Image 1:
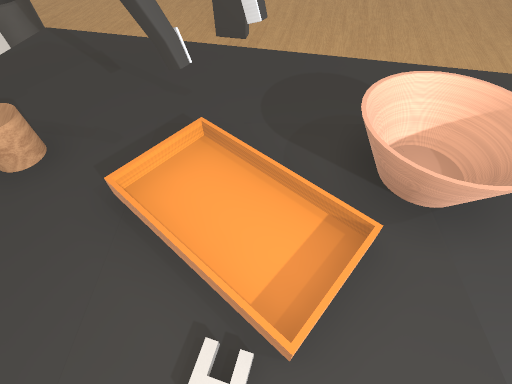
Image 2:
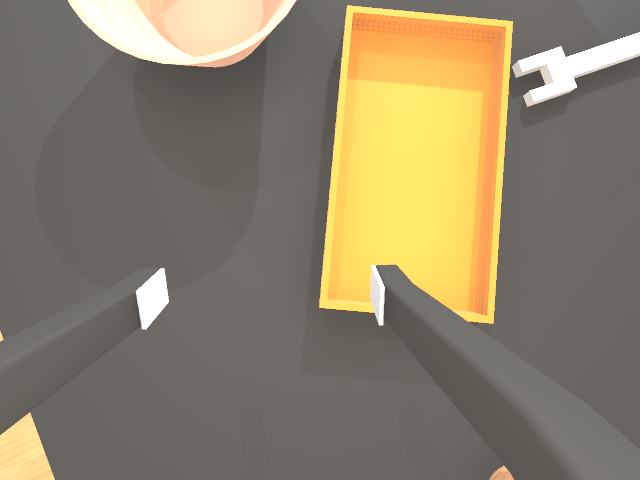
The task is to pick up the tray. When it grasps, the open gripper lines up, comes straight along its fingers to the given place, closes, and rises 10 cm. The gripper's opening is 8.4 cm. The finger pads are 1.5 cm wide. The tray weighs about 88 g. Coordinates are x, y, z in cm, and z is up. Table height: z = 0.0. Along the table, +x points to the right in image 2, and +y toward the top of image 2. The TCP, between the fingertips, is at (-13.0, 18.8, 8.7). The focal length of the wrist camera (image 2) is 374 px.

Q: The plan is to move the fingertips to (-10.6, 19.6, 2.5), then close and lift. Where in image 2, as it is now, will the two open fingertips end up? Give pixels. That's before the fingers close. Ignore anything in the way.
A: (251, 264) and (395, 262)

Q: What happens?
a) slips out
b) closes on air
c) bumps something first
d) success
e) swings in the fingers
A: b

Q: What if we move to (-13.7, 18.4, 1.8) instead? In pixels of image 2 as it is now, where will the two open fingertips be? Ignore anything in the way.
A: (200, 284) and (341, 282)

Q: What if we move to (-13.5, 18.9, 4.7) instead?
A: (188, 277) and (349, 275)
